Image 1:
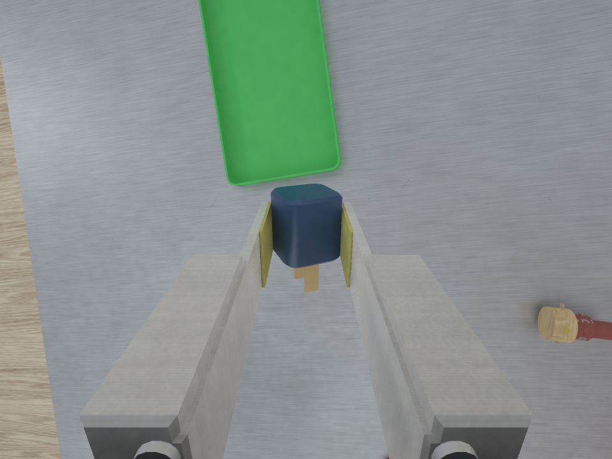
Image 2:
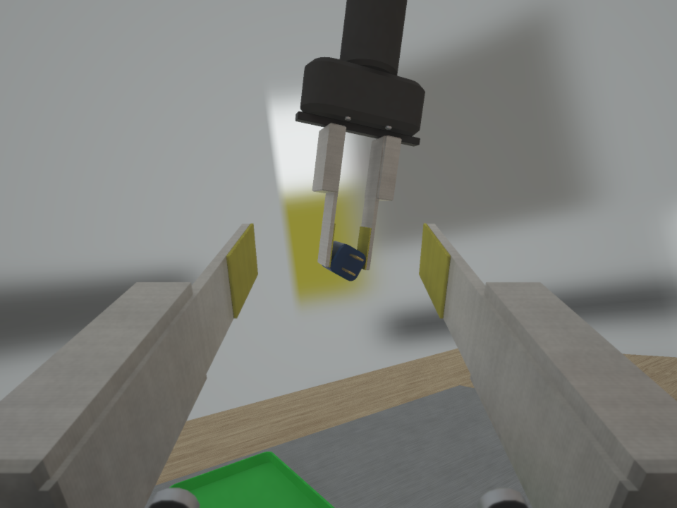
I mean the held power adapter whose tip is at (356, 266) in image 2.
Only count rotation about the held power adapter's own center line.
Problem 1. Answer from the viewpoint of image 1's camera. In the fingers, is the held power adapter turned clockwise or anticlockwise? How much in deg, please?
23 degrees anticlockwise
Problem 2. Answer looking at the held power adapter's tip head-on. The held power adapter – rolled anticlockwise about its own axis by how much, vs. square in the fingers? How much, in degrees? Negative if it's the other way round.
-23
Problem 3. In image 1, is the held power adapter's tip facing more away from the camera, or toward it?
away
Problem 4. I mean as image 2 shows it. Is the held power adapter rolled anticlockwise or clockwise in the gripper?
clockwise
